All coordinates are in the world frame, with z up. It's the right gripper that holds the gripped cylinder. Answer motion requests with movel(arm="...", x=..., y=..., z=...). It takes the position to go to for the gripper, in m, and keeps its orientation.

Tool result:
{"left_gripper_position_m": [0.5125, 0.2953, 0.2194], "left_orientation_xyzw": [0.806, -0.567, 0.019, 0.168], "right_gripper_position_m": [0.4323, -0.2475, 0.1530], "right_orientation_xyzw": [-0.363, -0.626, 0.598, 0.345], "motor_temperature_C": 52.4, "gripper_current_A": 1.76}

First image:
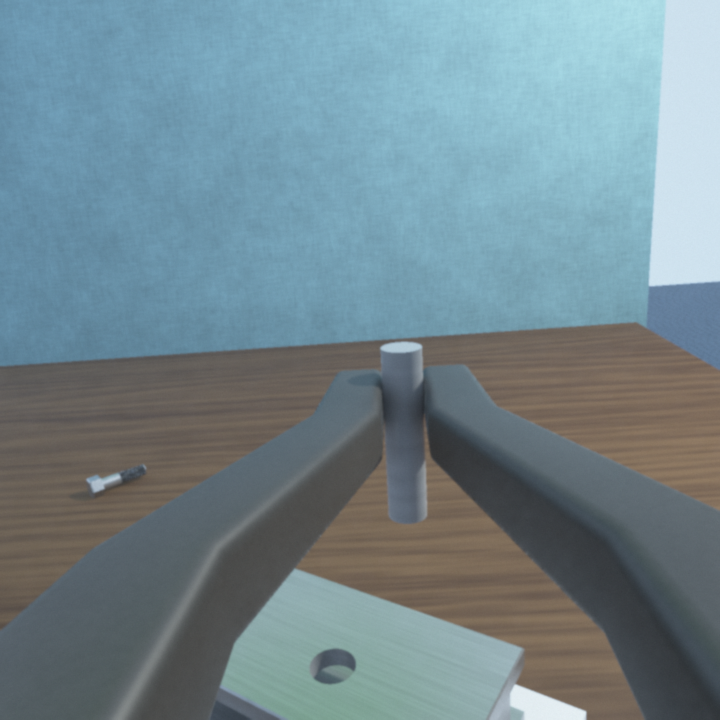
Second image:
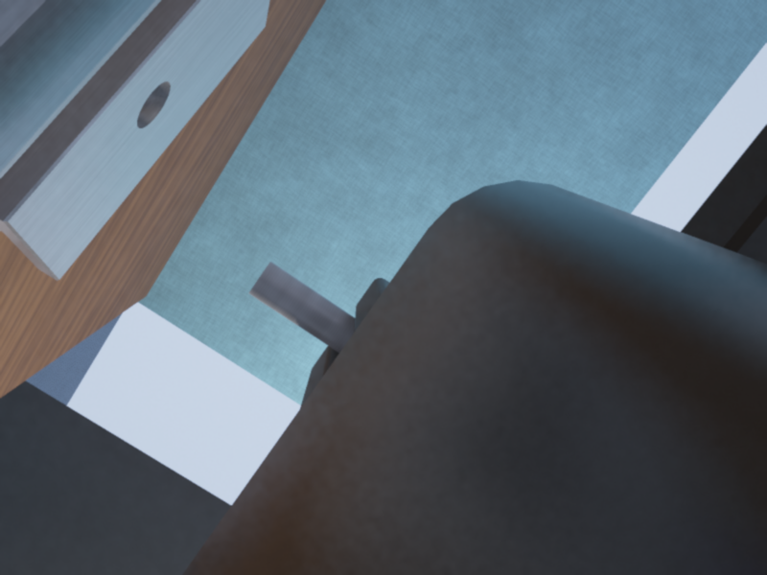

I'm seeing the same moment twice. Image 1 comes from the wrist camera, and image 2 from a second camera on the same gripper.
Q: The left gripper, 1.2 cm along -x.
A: movel(arm="left", x=0.5005, y=0.2953, z=0.2194)
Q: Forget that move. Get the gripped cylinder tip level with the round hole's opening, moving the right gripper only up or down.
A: movel(arm="right", x=0.4323, y=-0.2475, z=0.1201)
